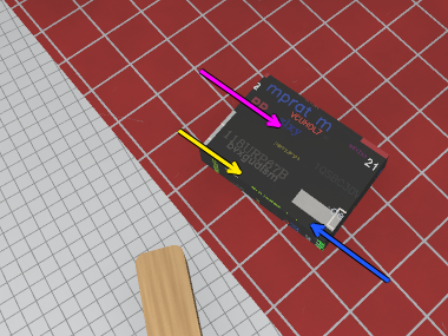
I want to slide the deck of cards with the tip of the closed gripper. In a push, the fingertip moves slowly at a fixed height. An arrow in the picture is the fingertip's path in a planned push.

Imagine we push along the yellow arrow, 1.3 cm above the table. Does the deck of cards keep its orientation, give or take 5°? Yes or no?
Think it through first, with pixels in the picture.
The push goes from [180, 131] to [239, 172].
In the picture, it goes mostly right.
The center of mass is at [293, 157].
The push's line passes below the center of mass.
Pushing right, below the center of mass, turns it counterclockwise.
Answer: No
